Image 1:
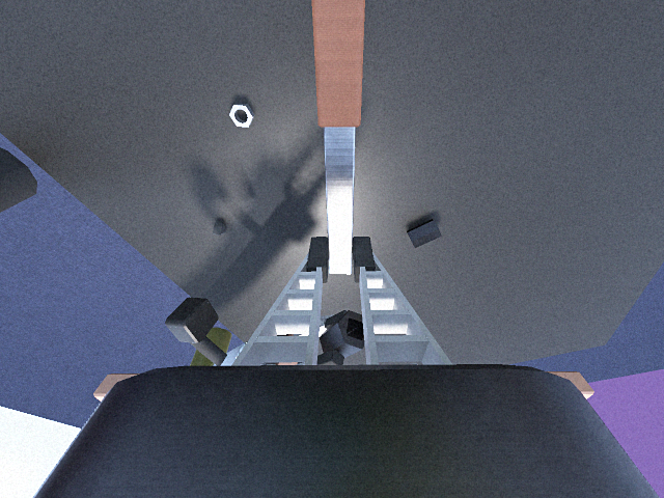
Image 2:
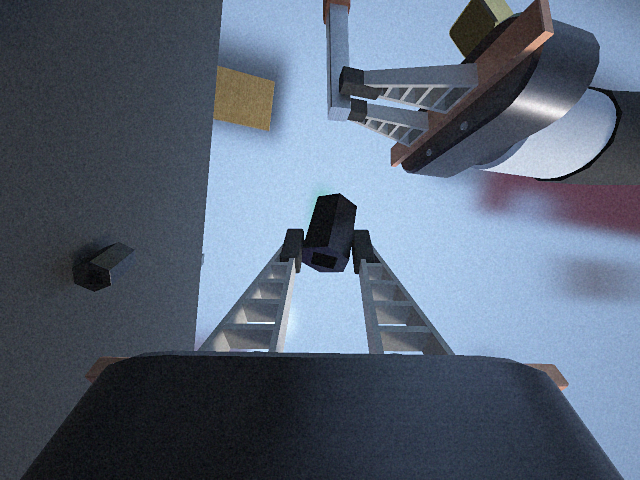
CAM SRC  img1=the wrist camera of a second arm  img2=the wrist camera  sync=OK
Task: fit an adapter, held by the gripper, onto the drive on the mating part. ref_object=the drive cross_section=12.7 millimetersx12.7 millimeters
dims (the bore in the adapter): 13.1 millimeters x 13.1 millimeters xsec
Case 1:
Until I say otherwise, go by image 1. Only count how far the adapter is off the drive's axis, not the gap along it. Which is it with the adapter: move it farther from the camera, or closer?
Move it closer to the camera, 1.2 mm.
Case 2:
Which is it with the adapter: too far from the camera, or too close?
Too far from the camera, 1.2 mm.
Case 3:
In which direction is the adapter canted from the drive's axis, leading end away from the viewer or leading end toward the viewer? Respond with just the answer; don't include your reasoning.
toward
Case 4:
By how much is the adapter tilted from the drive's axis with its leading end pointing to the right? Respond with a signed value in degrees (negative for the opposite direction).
25.1
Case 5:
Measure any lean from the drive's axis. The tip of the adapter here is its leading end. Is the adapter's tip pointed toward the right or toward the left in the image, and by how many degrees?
Toward the right, 25.1°
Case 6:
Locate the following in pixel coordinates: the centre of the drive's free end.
[340, 266]
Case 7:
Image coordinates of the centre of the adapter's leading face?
[355, 328]
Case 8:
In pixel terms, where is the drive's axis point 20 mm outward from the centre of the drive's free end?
[341, 291]
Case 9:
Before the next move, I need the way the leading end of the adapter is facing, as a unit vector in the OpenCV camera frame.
[0.40, -0.56, -0.73]
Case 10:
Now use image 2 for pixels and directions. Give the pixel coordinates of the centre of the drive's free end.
[338, 114]
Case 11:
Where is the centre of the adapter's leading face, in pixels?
[335, 208]
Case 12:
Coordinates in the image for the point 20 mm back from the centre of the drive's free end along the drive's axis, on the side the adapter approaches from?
[339, 144]
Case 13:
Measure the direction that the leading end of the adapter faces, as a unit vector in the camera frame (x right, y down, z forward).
[0.18, -0.78, 0.60]
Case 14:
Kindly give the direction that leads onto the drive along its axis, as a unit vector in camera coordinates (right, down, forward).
[-0.01, -0.99, 0.16]
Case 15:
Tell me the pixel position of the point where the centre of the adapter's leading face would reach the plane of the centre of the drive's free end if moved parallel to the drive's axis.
[333, 124]
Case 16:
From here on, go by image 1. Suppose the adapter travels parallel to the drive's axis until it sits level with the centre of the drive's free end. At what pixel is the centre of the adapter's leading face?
[358, 265]
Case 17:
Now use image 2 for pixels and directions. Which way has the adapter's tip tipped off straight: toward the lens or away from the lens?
Away from the lens, by 28.8°.
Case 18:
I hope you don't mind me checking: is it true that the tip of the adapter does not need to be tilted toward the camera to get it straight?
No
